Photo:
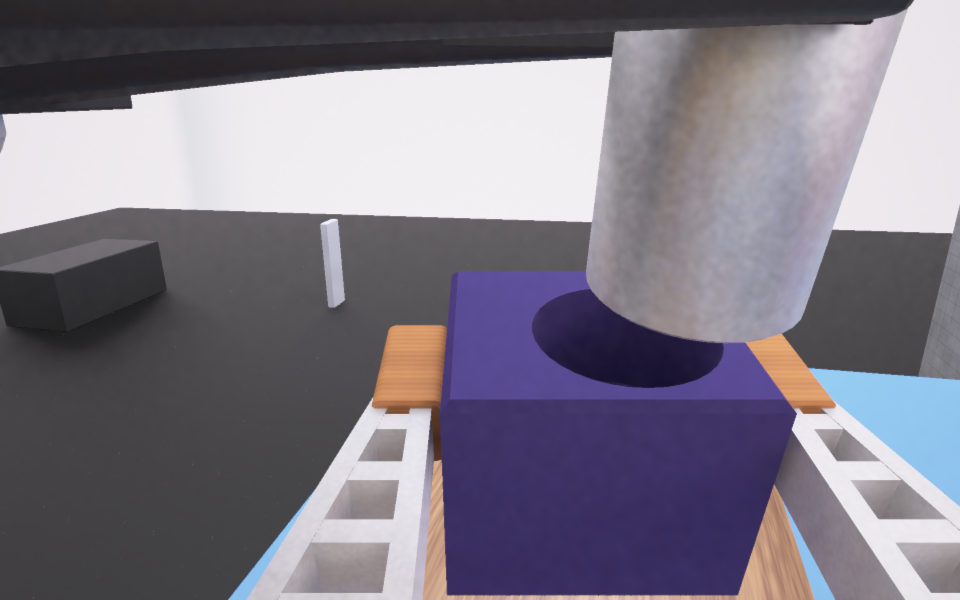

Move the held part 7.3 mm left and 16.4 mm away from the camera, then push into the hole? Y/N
Yes. It's already straight, so go ahead.

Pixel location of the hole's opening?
(625, 331)

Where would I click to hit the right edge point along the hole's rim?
(723, 347)

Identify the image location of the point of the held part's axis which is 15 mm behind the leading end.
(717, 160)

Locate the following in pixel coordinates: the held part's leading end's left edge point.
(591, 270)

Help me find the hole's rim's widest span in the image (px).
193

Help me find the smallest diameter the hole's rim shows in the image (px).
96

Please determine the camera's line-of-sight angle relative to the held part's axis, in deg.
63

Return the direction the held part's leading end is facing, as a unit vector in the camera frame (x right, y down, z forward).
[-0.02, 0.86, 0.50]

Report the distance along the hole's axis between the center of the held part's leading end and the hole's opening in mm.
17.2 mm

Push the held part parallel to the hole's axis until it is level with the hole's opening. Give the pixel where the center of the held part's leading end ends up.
(667, 403)
